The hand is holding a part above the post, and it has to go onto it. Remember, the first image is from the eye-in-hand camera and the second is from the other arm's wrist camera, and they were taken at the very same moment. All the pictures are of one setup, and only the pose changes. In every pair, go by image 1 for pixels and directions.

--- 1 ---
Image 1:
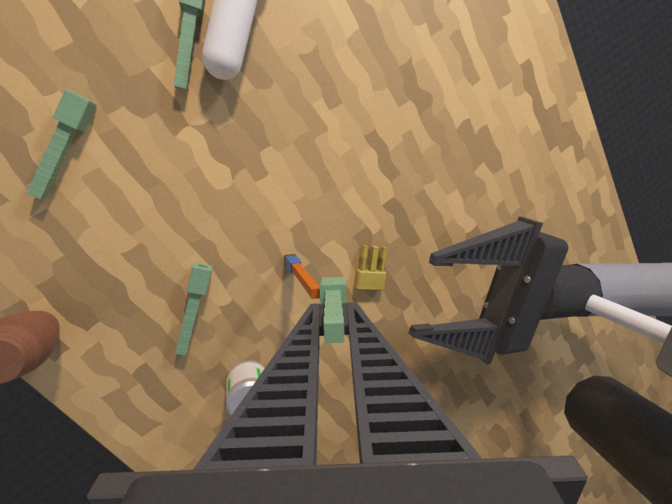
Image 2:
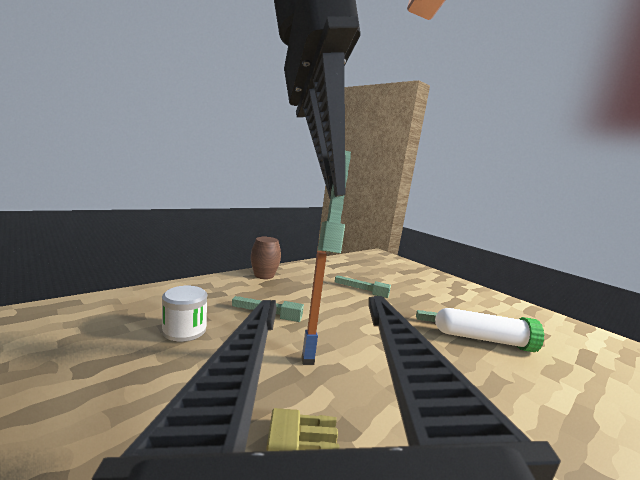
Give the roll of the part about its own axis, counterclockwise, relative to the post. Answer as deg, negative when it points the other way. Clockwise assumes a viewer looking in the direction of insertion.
-1
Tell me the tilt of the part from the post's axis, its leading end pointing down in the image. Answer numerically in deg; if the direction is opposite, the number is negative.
+5
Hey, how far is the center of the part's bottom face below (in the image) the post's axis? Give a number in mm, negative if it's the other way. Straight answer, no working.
-3
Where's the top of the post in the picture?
(316,293)

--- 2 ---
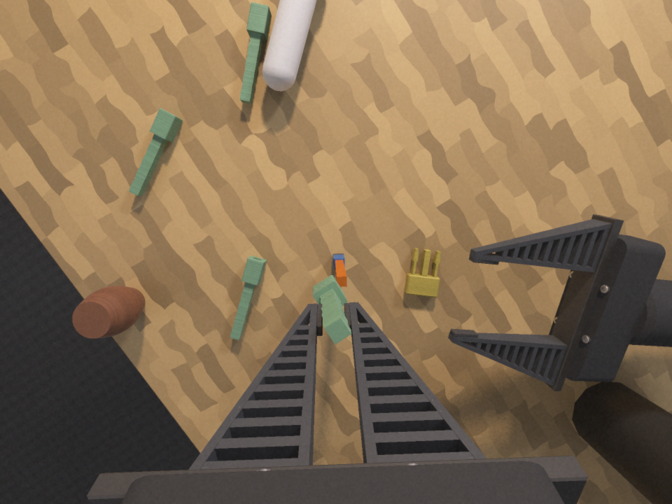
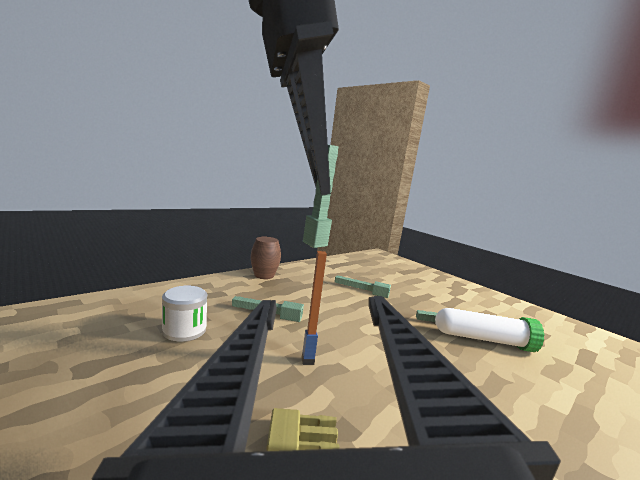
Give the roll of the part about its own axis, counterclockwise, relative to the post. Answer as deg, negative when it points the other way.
+30
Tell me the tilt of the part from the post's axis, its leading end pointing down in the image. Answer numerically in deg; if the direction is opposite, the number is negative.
+1
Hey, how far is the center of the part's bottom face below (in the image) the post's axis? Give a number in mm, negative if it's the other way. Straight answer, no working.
+4
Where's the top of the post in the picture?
(341,281)

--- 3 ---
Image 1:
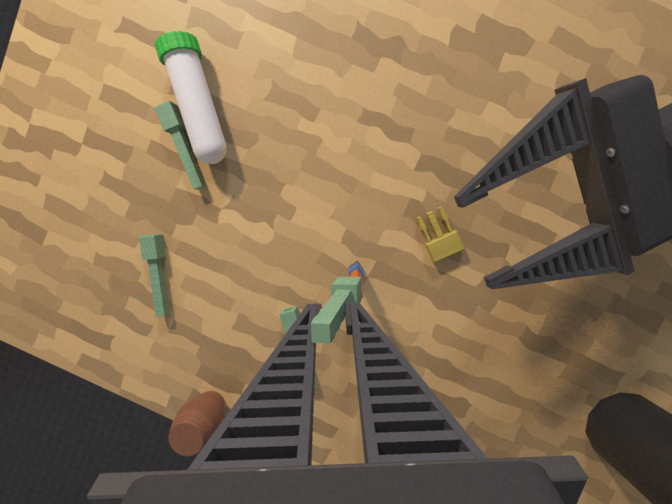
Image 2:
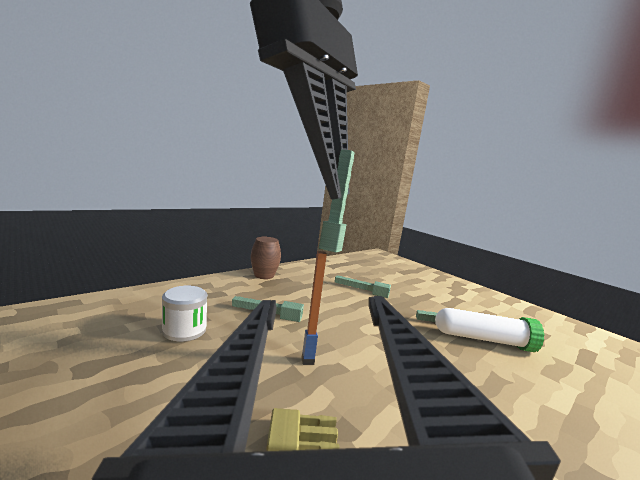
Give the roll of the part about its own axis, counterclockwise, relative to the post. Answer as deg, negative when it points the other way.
-33
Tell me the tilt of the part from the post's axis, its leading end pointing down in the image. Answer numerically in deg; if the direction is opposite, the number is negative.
0
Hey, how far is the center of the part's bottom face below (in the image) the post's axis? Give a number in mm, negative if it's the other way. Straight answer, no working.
-5
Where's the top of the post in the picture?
(356,295)
